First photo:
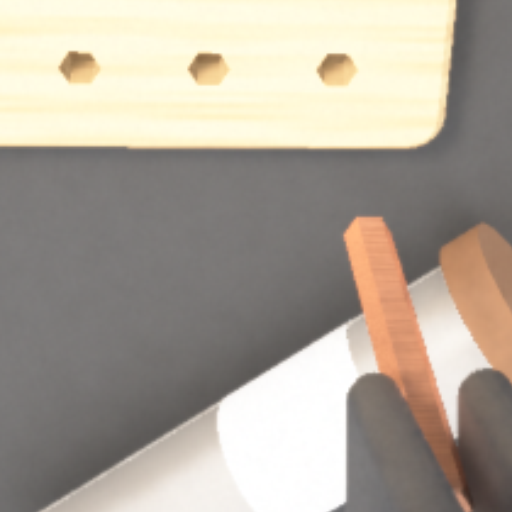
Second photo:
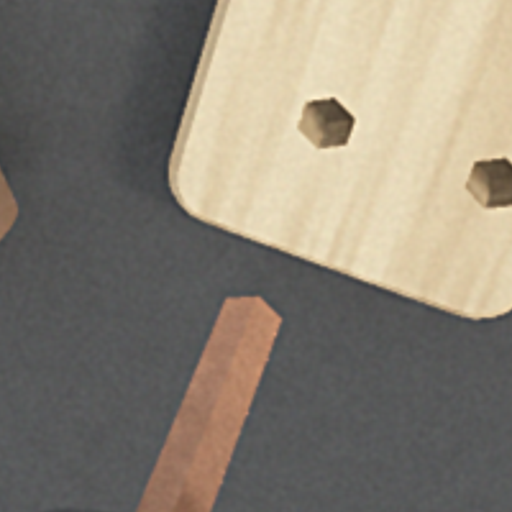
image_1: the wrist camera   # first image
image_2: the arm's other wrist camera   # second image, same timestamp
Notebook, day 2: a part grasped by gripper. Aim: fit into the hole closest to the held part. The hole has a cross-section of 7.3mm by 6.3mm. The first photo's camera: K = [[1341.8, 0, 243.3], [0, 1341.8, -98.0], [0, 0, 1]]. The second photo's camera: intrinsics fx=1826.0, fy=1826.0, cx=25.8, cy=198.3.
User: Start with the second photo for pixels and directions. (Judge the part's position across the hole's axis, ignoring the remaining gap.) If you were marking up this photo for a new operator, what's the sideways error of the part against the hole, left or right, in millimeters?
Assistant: Right, 1 mm
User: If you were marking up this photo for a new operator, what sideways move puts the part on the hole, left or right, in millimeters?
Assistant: Left, 1 mm
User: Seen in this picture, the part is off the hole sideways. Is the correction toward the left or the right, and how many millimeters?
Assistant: Toward the left, 1 mm
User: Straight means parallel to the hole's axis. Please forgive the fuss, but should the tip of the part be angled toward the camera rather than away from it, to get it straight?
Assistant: No
